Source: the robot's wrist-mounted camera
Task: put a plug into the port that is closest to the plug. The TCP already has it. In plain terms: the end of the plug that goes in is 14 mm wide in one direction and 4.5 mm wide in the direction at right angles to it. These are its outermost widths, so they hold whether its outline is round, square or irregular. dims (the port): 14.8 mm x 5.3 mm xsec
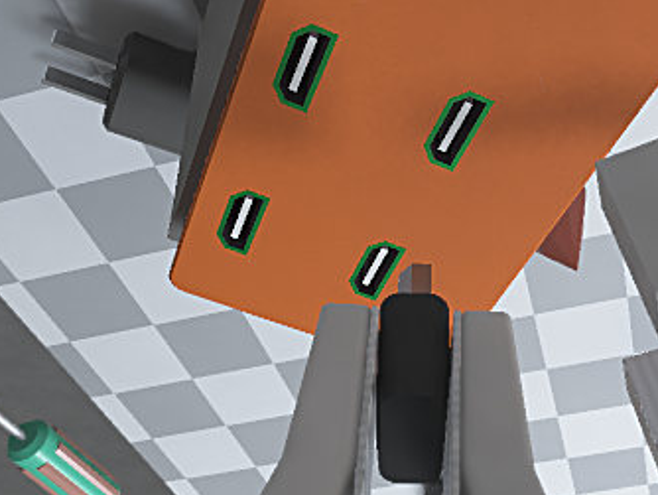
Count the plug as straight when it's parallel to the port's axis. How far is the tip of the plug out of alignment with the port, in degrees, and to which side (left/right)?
3 degrees, left
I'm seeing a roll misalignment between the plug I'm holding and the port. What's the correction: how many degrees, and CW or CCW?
22° CW
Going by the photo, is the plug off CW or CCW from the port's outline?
It's off 22° CCW.
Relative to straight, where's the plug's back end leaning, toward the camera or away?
It's leaning toward the camera.
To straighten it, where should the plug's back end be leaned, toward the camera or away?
It should be leaned away from the camera.
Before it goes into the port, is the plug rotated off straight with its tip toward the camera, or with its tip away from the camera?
It's rotated with its tip away from the camera.
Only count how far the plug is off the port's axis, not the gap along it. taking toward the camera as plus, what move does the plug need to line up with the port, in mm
-3.9 mm
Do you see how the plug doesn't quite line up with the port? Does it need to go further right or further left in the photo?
It needs to go further right.
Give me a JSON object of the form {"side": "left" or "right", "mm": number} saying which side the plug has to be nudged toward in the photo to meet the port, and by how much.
{"side": "right", "mm": 4.5}
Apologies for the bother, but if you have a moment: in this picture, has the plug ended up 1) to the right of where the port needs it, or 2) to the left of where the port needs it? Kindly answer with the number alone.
2
